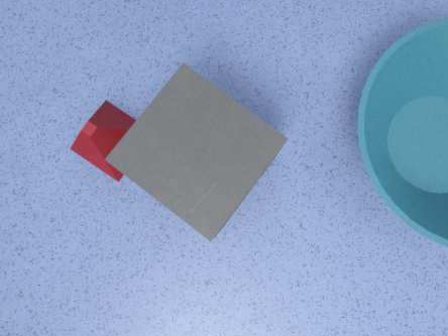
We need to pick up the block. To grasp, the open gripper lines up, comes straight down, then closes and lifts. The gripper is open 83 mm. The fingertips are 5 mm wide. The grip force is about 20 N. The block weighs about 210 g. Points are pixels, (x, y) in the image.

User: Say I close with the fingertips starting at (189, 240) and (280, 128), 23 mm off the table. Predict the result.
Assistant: It's held firmly, and lifts cleanly.
